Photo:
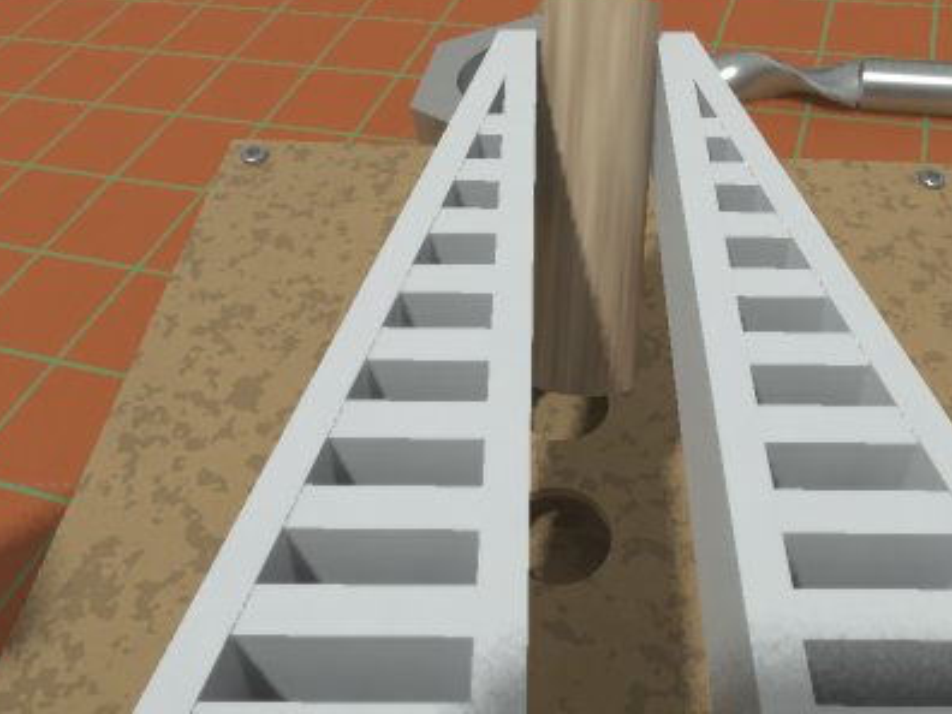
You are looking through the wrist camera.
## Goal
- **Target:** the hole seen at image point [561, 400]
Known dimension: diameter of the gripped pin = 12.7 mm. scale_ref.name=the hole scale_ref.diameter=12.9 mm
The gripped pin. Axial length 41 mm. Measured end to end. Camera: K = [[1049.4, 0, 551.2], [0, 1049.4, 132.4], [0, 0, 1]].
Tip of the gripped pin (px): [577, 377]
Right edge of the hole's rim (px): [609, 402]
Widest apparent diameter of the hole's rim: 96 px
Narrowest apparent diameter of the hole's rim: 77 px
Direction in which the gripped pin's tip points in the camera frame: [-0.06, 1.00, 0.07]
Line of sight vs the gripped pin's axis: 73.1°
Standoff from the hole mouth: 23 mm
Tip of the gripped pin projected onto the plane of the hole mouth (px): [571, 500]
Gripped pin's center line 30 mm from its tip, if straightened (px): [589, 164]
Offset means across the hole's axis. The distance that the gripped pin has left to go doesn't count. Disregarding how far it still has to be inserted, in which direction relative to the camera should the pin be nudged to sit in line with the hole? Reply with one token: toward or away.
away
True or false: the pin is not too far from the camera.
True
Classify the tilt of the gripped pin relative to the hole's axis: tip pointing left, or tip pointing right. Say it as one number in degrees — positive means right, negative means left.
-0.9
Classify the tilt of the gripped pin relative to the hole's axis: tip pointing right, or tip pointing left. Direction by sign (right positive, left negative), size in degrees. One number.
-0.9
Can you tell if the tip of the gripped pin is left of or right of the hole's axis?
Right
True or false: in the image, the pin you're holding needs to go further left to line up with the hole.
True
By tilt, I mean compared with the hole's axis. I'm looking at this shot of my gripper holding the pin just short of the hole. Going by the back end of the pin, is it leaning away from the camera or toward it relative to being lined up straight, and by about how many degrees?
Away from the camera, 33.3°
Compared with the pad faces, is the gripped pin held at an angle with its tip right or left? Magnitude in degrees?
Left, 2.6°
